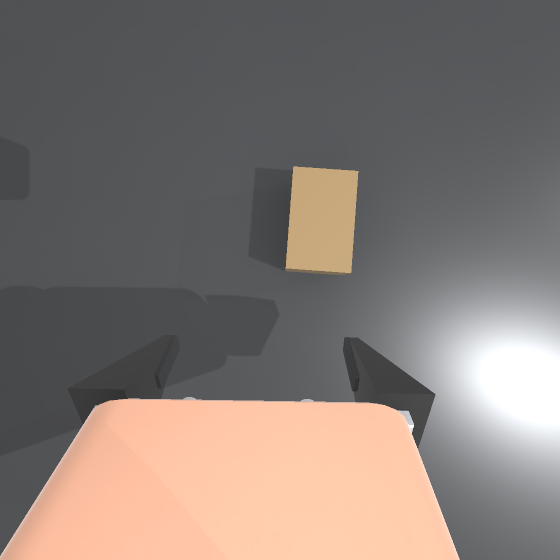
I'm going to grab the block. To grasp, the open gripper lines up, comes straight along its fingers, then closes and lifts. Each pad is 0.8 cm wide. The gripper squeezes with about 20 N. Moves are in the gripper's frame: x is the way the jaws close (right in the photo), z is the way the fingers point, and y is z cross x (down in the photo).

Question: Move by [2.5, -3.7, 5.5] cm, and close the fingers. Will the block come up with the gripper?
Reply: Yes.
